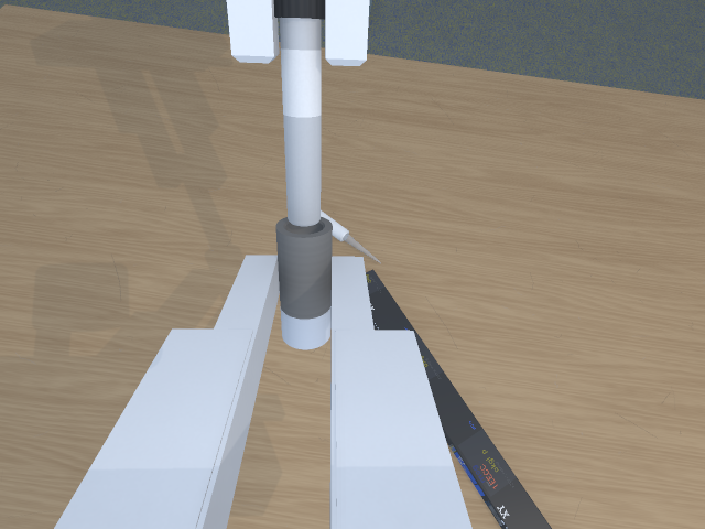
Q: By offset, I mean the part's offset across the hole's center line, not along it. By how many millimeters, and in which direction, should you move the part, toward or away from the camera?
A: 2.4 mm toward the camera
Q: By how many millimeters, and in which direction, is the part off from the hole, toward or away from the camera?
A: 2.4 mm away from the camera
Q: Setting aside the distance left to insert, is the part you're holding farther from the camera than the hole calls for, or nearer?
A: Farther
